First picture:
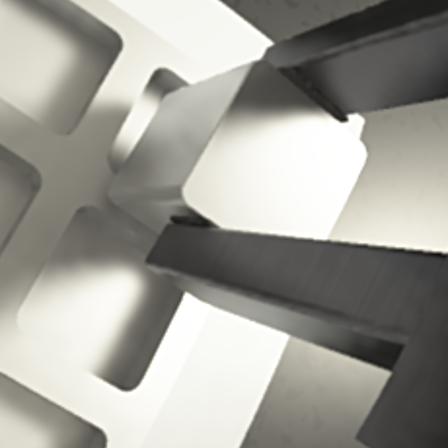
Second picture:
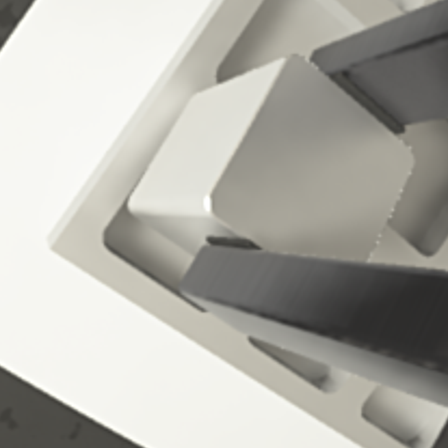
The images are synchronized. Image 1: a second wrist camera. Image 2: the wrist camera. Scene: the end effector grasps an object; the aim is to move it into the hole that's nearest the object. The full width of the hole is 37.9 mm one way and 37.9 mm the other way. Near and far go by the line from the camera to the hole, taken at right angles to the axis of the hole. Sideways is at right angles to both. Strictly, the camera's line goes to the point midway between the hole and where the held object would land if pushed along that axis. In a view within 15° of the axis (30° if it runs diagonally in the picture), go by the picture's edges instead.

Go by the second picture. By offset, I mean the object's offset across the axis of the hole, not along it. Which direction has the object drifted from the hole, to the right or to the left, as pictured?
It has drifted to the right.
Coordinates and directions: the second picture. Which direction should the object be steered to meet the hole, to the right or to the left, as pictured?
It should be steered to the left.
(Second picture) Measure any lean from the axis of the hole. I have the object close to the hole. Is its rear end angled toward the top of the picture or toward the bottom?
Top
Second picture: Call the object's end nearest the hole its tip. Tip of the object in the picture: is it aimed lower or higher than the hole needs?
lower
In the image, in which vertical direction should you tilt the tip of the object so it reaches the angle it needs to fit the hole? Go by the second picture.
Up
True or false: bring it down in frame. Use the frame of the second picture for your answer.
True
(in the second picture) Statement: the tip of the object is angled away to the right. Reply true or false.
false
